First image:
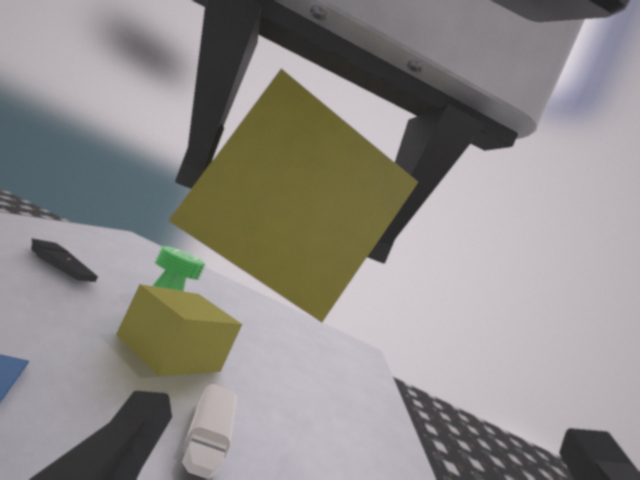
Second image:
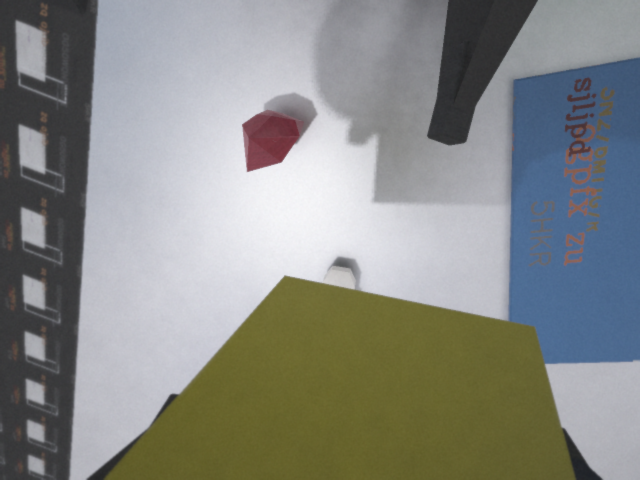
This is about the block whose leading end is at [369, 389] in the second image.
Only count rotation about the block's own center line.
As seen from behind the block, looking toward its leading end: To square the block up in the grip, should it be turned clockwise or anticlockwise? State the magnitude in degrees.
14° clockwise
